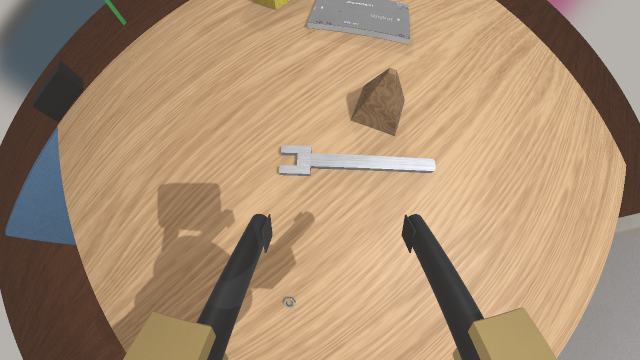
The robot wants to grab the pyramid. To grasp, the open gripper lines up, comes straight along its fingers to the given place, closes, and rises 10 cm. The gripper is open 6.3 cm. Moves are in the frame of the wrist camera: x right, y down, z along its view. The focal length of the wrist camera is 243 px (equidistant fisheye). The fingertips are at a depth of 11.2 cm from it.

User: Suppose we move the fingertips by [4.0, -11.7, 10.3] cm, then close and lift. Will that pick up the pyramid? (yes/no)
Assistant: yes

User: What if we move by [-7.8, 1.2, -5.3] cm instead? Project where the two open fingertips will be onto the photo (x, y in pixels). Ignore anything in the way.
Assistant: [75, 259] and [188, 294]

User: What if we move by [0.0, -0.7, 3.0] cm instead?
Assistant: [281, 203] and [386, 203]

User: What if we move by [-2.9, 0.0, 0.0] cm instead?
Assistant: [215, 222] and [342, 226]

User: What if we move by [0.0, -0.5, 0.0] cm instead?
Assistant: [271, 214] and [403, 214]

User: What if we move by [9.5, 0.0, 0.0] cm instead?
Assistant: [456, 220] and [532, 214]

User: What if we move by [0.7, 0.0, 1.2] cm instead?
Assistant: [290, 221] and [408, 220]

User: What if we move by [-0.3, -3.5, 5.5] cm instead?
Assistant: [282, 160] and [372, 160]
